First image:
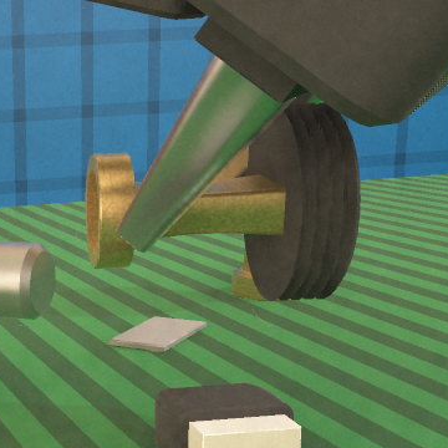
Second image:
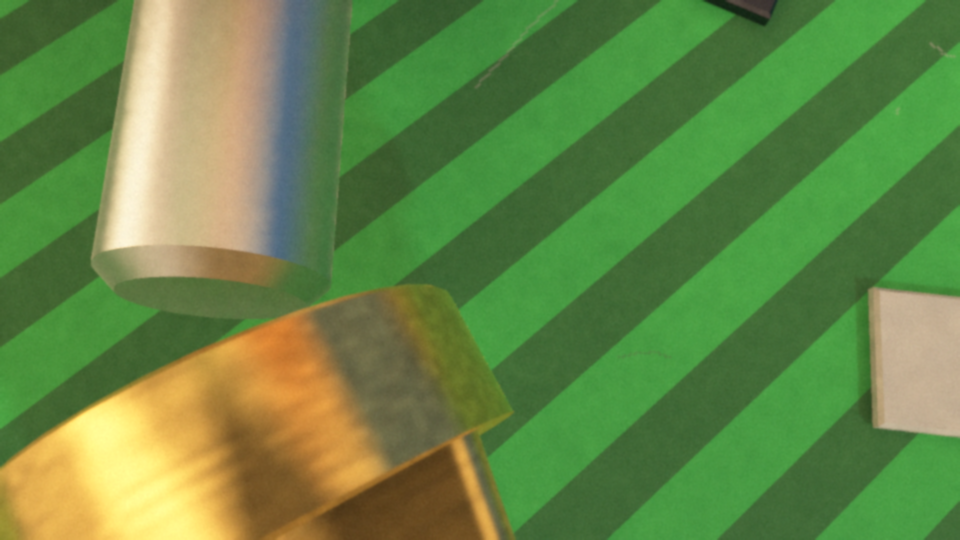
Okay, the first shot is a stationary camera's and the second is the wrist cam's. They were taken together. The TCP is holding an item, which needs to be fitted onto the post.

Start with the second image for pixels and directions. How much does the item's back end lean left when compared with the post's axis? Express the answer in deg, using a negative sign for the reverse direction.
-28
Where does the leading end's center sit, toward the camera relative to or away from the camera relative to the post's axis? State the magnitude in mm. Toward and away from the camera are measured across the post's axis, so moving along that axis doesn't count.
Toward, 19.3 mm
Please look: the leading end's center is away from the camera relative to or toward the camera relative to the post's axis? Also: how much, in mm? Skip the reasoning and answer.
Toward, 19.3 mm
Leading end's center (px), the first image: [92, 211]
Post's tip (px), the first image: [43, 281]
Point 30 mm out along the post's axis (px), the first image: [153, 289]
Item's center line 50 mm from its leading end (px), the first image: [287, 203]
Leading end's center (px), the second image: [242, 402]
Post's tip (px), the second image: [213, 300]
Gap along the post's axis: 10.5 mm
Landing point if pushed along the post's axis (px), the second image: [258, 243]
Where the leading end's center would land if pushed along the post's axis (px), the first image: [55, 210]
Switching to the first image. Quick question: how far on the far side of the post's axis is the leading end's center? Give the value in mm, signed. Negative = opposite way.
5.0
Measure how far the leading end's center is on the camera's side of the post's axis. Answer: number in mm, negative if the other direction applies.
-5.0
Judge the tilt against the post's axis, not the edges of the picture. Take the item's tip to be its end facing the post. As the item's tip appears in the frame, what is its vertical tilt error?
Tip tilted down
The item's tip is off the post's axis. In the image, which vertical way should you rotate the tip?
Up
